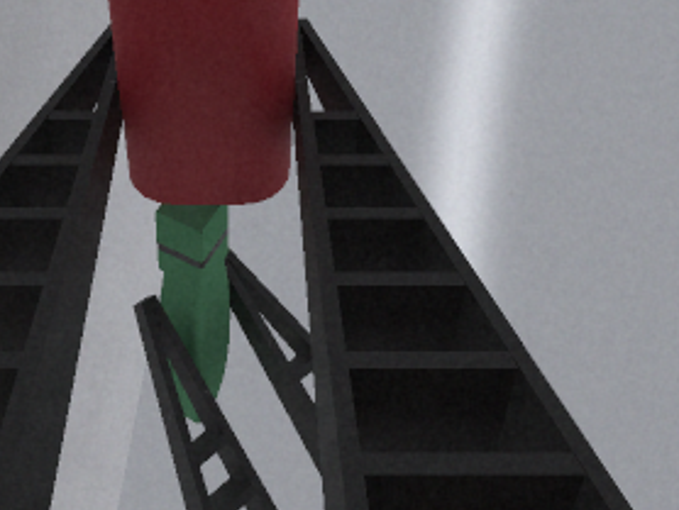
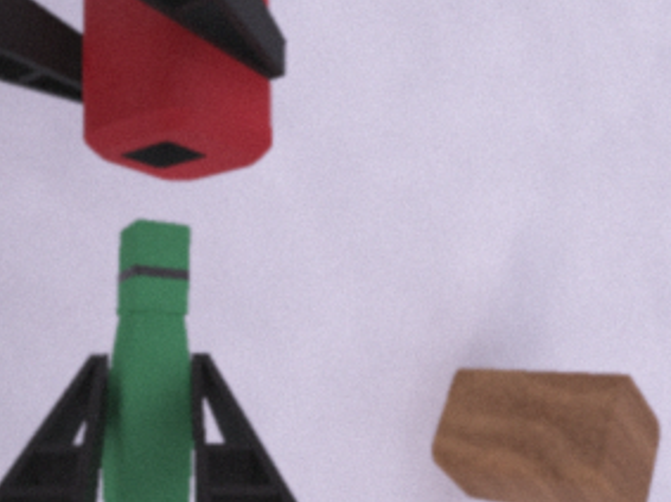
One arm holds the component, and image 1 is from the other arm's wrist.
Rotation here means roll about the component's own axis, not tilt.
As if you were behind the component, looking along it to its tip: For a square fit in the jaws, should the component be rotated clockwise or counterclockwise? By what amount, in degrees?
22 deg counterclockwise

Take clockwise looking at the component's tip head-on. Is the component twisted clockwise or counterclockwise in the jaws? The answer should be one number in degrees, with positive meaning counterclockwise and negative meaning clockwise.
22
